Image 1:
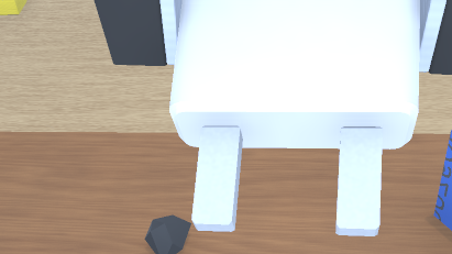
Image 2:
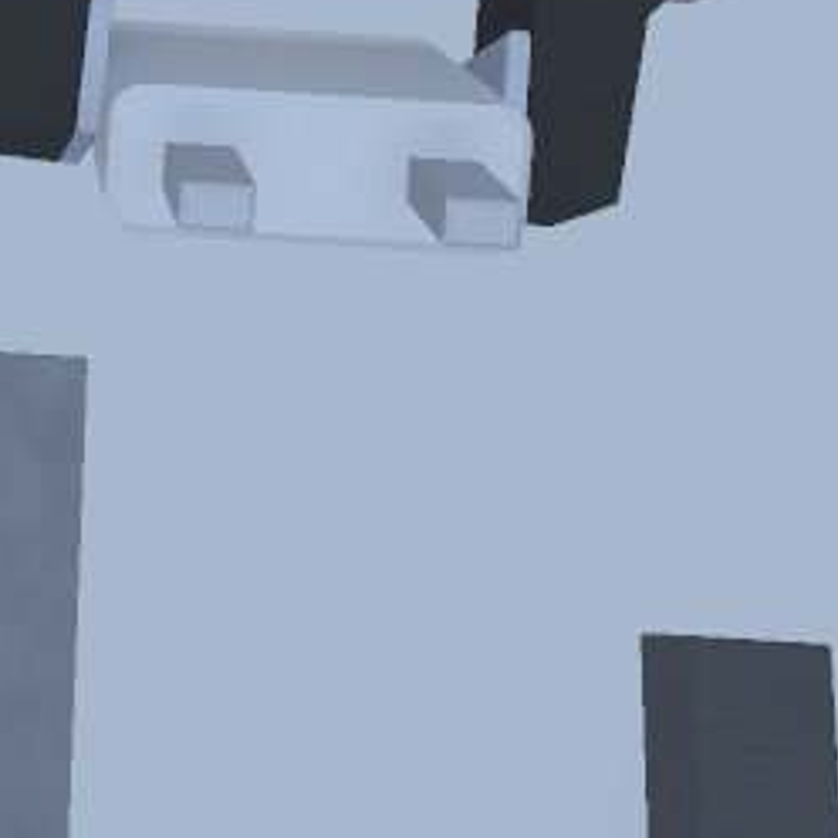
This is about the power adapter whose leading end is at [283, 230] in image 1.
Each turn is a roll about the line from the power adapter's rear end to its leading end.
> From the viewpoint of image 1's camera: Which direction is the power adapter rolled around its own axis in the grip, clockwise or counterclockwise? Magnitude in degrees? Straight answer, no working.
Counterclockwise, 4.1°
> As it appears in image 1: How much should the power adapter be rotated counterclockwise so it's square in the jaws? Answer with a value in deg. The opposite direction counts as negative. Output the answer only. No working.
-4.1
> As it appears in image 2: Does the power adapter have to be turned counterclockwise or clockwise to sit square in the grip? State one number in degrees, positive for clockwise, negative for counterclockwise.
4.1
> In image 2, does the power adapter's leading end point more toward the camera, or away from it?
Toward
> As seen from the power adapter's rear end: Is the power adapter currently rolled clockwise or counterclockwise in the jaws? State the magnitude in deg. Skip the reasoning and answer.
Clockwise, 4.1°
